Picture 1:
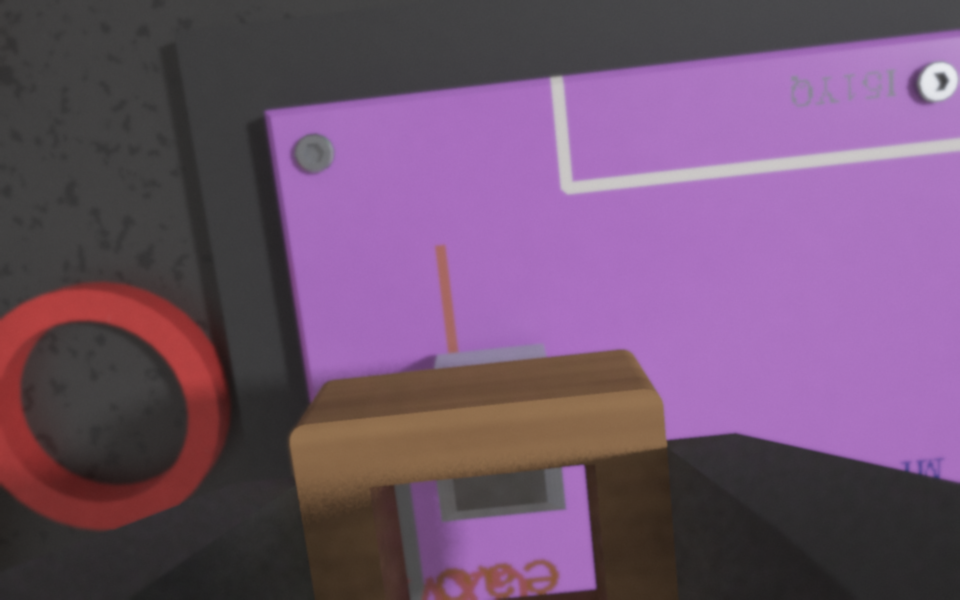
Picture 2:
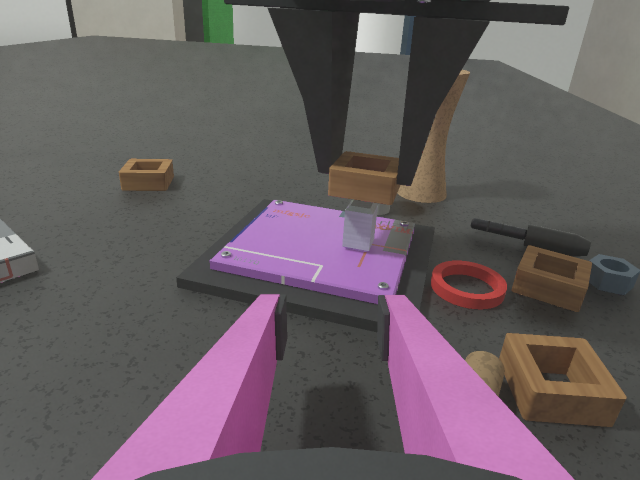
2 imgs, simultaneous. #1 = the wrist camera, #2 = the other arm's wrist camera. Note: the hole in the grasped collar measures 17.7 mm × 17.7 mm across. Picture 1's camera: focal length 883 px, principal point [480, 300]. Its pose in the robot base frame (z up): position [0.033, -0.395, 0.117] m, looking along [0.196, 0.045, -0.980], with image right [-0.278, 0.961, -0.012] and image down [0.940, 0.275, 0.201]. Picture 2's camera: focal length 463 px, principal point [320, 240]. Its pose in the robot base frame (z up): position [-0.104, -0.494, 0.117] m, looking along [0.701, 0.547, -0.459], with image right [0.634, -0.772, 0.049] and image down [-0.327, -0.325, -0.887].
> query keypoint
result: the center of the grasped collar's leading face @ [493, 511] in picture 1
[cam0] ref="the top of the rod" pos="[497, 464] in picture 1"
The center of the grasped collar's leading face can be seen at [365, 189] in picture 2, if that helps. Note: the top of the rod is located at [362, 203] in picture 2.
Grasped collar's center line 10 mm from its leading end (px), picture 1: [493, 564]
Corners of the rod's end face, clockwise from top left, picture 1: [446, 425], [538, 415], [547, 502], [456, 511]
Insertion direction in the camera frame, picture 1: [0.01, -0.20, 0.98]
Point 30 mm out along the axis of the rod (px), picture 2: [368, 140]
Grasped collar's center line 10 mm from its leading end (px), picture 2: [367, 168]
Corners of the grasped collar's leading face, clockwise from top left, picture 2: [343, 175], [401, 183], [392, 205], [327, 195]
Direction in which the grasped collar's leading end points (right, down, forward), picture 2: [-0.04, 0.89, 0.46]
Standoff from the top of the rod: 6.3 mm
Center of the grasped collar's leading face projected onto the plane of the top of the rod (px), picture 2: [364, 202]
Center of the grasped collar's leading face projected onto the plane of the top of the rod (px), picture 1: [493, 484]
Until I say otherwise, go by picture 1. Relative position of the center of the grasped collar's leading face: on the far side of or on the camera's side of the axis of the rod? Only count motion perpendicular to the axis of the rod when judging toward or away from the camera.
Far side
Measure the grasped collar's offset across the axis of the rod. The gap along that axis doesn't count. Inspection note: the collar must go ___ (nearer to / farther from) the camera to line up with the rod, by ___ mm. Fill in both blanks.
Nearer to, 2.2 mm
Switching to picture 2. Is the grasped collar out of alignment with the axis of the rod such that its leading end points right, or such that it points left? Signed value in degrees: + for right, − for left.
0
